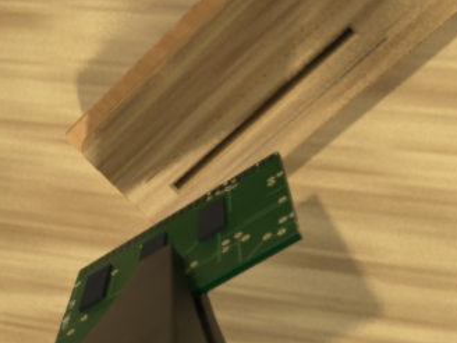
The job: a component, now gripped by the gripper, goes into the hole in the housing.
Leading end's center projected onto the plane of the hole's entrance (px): x=178, y=189
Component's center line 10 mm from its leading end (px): x=174, y=234
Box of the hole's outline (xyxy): [173, 28, 355, 191]
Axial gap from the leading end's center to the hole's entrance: 15 mm
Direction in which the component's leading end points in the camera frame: [0.00, -0.50, 0.87]
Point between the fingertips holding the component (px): x=173, y=274
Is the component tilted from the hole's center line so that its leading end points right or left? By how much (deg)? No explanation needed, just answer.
0 degrees
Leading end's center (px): x=176, y=215
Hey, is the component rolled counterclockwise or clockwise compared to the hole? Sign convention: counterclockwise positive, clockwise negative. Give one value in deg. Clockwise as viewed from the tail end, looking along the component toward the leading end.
-10
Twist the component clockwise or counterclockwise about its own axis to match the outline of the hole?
Counterclockwise
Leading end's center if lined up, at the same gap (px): x=264, y=134
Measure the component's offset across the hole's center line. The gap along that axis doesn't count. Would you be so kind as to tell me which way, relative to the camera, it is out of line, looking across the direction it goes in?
Away from the camera
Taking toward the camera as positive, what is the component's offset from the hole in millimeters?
-17 mm
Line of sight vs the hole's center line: 16 degrees
